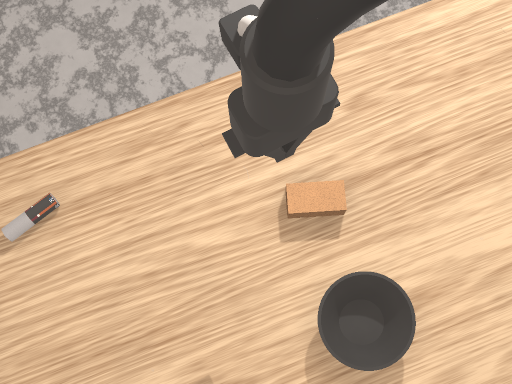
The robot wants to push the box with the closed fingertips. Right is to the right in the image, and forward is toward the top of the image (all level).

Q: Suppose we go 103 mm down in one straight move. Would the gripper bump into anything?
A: No.
